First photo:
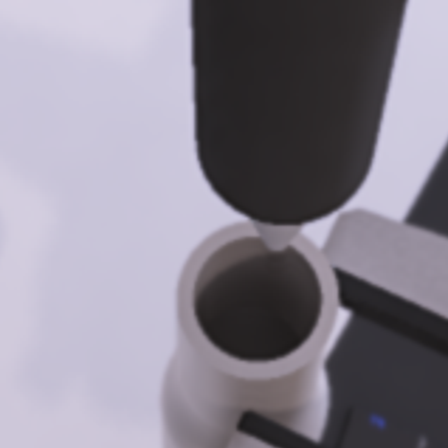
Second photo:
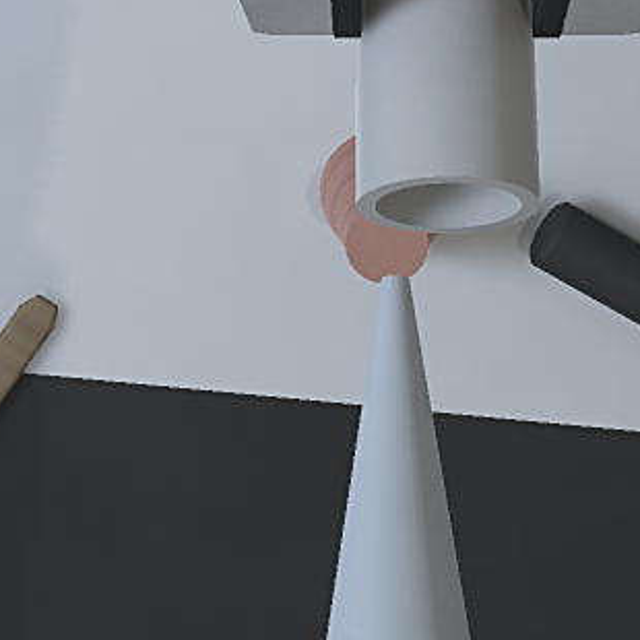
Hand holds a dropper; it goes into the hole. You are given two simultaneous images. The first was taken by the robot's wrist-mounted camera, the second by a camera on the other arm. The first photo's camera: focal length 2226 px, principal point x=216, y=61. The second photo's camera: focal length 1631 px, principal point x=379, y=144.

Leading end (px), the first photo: x=276, y=239
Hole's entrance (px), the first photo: x=257, y=298
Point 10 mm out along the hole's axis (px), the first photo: x=261, y=271
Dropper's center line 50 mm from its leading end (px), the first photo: x=293, y=49
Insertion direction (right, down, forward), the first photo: [-0.01, 0.33, 0.94]
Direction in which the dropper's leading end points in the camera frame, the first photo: [0.00, 0.34, 0.94]
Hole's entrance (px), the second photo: x=448, y=206
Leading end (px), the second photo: x=395, y=278
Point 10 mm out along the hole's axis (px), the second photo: x=449, y=326
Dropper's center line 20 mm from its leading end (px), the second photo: x=397, y=533
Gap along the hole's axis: 6.0 mm
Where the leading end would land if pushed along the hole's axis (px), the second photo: x=395, y=207
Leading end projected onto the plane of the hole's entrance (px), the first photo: x=273, y=256

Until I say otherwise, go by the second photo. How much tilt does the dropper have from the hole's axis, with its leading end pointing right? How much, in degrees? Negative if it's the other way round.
0

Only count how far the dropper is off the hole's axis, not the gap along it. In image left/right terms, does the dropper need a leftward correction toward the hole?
No
